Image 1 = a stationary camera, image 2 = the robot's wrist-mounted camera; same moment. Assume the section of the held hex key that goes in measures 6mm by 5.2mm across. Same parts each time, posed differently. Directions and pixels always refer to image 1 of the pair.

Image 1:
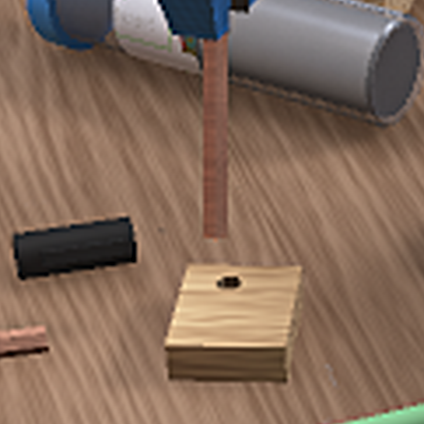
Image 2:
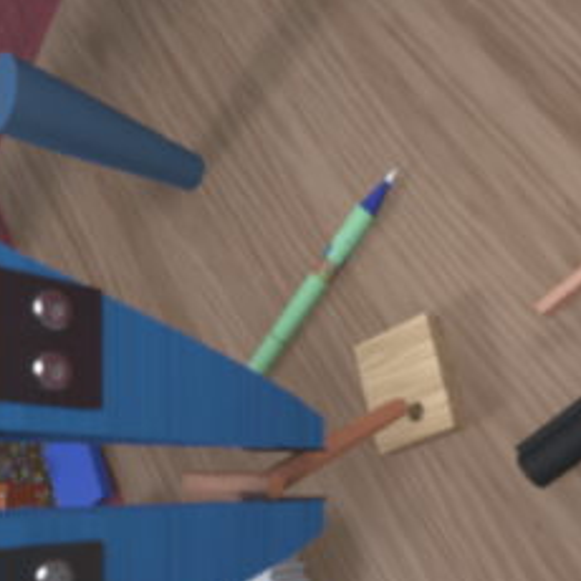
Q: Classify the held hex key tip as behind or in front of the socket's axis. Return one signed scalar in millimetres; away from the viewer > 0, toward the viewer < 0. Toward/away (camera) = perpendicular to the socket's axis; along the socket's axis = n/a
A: 0.4
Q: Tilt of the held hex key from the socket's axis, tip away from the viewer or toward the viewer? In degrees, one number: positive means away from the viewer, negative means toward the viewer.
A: -20
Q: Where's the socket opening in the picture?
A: (229, 283)
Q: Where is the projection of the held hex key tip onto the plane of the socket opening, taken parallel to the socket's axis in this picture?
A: (218, 283)

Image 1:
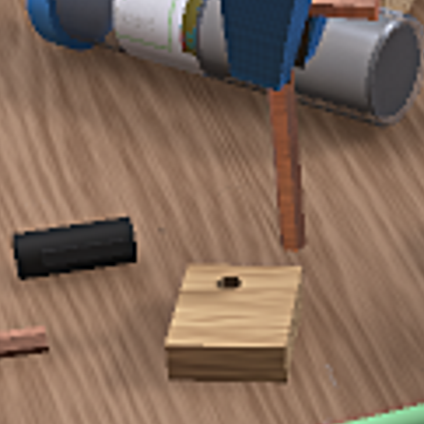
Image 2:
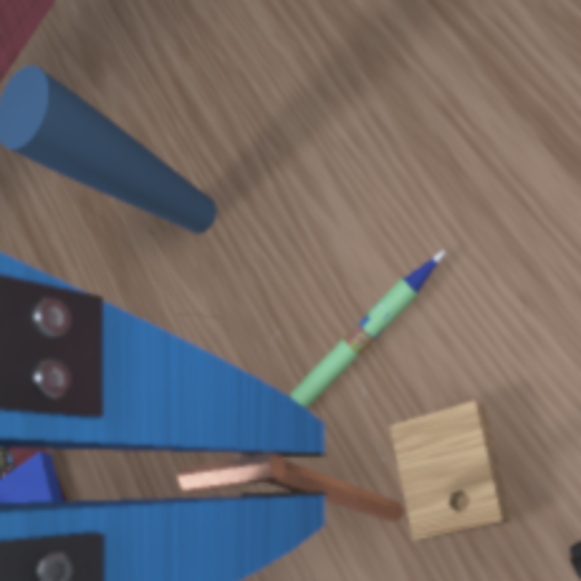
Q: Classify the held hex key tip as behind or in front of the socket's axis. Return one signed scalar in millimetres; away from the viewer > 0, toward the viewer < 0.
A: -2.3
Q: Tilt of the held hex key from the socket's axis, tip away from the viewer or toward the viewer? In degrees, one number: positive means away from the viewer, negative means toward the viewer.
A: 7
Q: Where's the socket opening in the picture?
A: (229, 283)
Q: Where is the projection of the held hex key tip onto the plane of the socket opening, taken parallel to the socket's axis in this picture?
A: (295, 284)

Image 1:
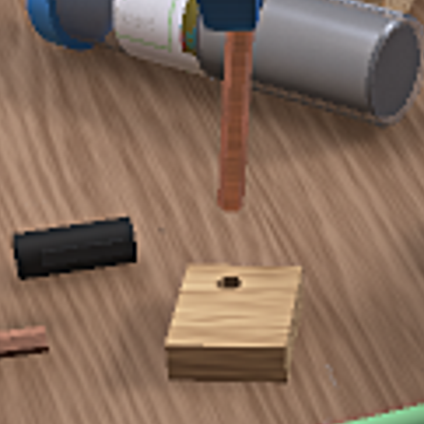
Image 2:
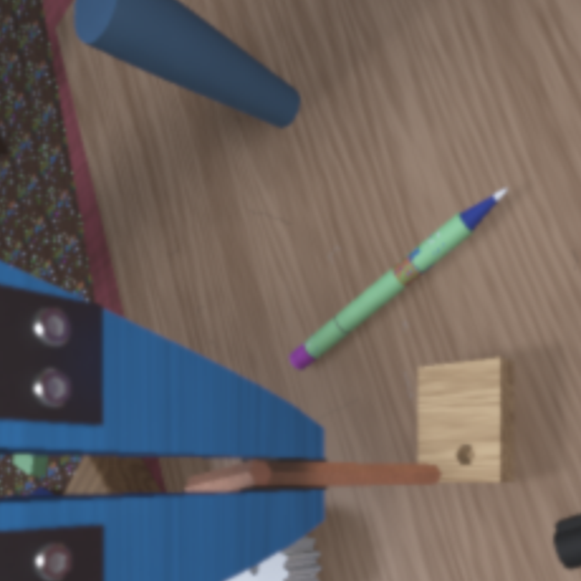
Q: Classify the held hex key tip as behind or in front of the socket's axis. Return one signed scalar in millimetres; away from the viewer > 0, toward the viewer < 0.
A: 5.5
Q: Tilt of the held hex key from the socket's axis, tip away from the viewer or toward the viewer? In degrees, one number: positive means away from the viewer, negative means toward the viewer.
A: 1
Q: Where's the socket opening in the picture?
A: (229, 283)
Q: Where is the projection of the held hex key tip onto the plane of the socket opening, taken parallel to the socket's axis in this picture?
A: (235, 270)

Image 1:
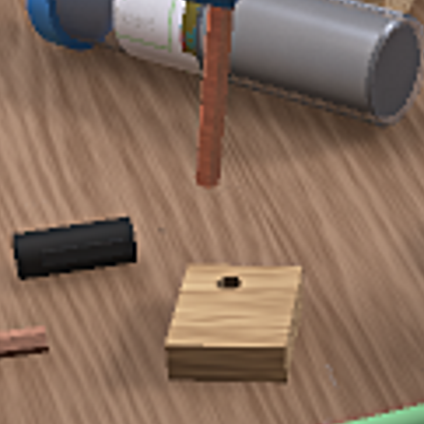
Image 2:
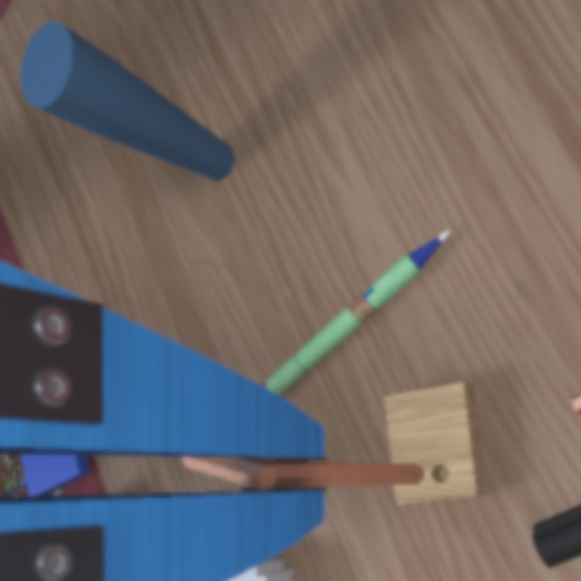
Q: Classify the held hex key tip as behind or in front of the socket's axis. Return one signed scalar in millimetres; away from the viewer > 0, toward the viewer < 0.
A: 0.5
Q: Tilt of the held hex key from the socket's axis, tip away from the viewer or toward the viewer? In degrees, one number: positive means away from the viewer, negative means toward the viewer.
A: 4
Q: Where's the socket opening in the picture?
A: (229, 283)
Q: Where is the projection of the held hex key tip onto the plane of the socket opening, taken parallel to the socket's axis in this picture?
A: (215, 283)
